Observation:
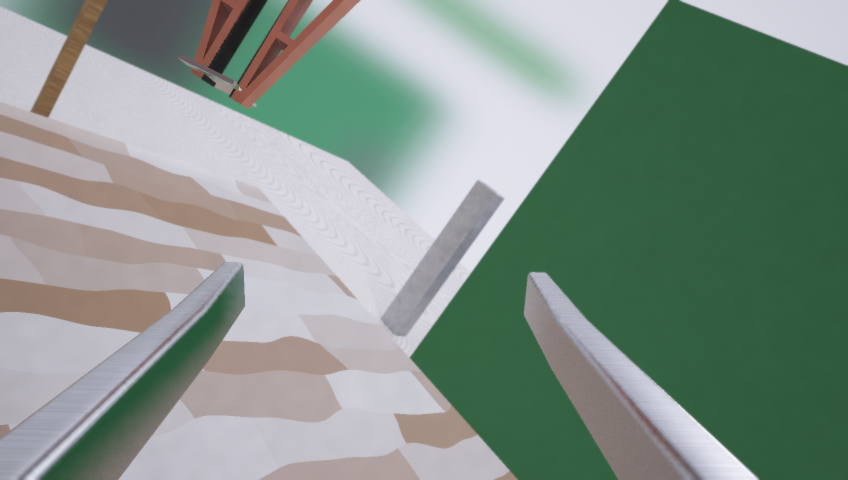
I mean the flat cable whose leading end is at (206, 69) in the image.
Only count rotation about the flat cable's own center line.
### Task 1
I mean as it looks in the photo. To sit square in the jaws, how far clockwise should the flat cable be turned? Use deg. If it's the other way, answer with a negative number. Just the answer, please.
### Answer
7.3
